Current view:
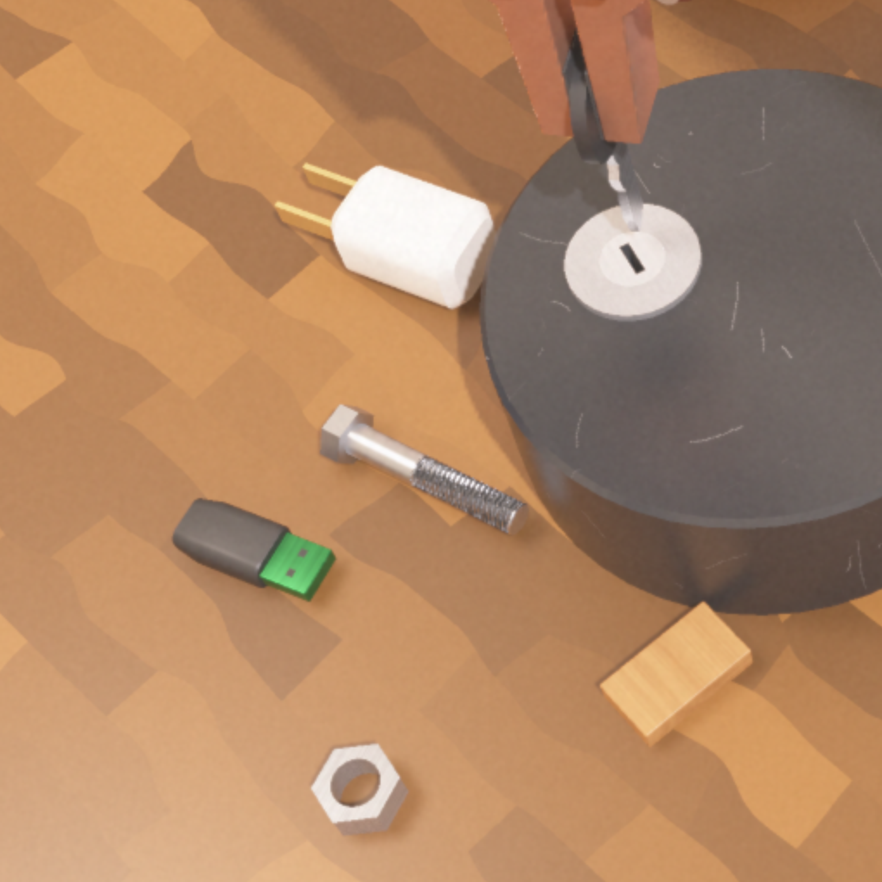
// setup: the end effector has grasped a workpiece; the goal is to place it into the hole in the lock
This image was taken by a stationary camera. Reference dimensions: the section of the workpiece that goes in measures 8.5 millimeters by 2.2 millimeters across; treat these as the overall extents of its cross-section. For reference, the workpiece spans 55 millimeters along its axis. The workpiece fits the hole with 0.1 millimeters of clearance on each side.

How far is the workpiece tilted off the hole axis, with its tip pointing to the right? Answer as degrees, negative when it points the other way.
1.5

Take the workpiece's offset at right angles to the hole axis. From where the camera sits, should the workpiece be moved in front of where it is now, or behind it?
in front

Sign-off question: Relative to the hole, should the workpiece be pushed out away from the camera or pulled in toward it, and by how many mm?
In toward the camera, 4 mm

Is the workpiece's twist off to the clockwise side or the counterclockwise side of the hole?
clockwise

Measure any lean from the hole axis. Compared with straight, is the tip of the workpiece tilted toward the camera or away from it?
The tip is tilted 2.2° toward the camera.

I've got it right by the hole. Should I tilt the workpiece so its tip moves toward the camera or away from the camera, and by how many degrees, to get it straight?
Tip away from the camera, 2.2°
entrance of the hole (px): (632, 258)
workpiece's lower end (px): (636, 226)
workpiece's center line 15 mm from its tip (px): (623, 182)
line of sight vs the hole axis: 36.5 degrees
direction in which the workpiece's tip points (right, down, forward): [0.11, 0.55, 0.83]
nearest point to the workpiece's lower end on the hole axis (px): (628, 242)
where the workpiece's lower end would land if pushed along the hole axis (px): (639, 243)
